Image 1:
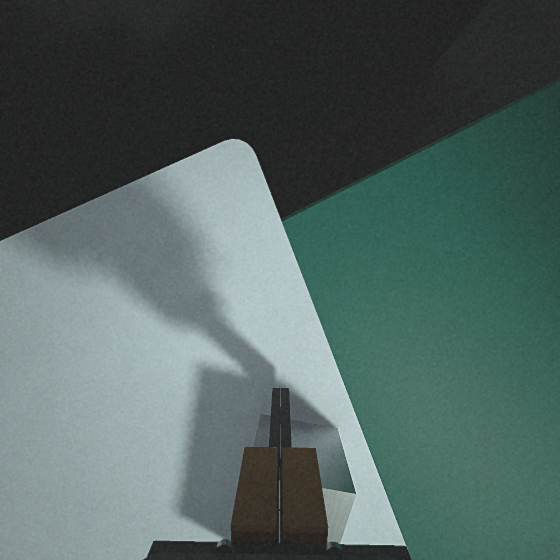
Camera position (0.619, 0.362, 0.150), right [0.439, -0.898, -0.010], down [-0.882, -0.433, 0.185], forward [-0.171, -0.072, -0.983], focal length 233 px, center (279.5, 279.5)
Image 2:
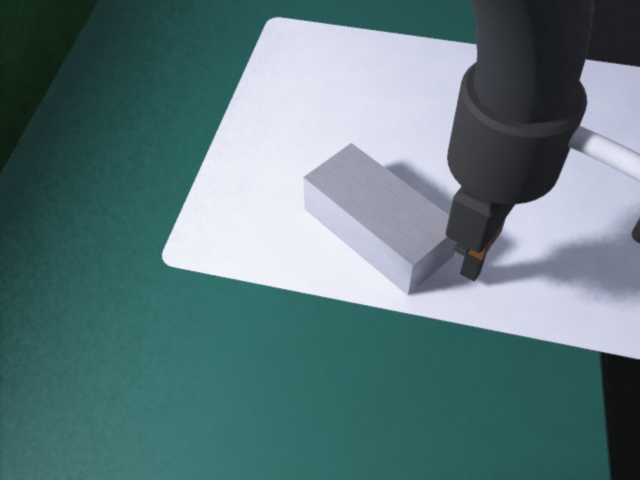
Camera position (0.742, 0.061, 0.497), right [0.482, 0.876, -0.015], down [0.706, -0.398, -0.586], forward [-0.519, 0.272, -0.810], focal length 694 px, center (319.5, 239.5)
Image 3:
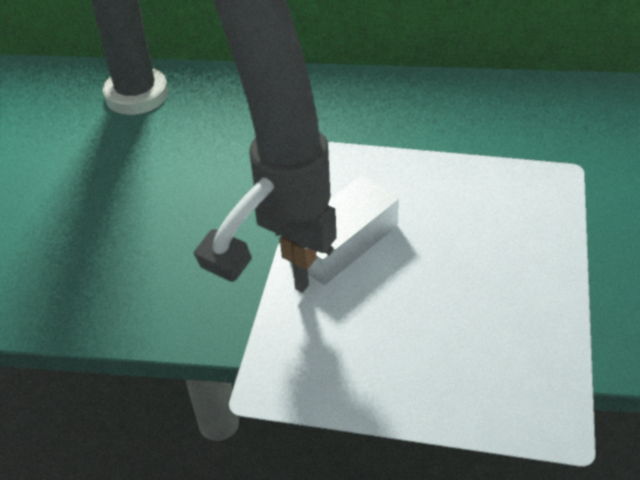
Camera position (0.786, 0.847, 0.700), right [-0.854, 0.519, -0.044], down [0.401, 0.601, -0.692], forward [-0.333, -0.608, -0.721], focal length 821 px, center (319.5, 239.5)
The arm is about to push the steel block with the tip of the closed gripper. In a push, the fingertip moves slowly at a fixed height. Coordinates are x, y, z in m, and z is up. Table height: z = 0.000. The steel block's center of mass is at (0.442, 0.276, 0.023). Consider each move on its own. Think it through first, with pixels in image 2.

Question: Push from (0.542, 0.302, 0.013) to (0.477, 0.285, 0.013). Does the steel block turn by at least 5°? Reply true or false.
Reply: Center of mass: (378, 216)
Path: (470, 297) to (409, 248)
The line of the push goes through the center of mass.
That leaves almost no lever to turn it.
Answer: false

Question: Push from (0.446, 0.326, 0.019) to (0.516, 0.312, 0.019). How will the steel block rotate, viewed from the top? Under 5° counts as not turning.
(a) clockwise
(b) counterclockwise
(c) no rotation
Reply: Center of mass: (378, 216)
Path: (429, 200) to (463, 264)
Looking along the push, its line passes 0.050 m left of the center of mass.
Pushing on the left turns it clockwise.
Answer: a

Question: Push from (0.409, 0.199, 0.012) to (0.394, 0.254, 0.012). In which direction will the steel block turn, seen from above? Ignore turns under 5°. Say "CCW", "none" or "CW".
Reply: Center of mass: (378, 216)
Path: (282, 232) to (330, 197)
Looking along the push, its line passes 0.051 m left of the center of mass.
Pushing on the left turns it clockwise.
Answer: CW

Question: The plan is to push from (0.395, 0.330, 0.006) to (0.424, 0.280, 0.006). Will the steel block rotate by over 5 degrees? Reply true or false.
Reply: Center of mass: (378, 216)
Path: (401, 171) to (371, 212)
Looking along the push, its line passes 0.014 m right of the center of mass.
Pushing on the right turns it counterclockwise.
Answer: true

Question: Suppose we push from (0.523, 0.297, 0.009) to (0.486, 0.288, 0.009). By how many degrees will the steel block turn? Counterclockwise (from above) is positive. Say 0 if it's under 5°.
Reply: Center of mass: (378, 216)
Path: (451, 284) to (416, 256)
The line of the push goes through the center of mass.
That leaves almost no lever to turn it.
Answer: 0
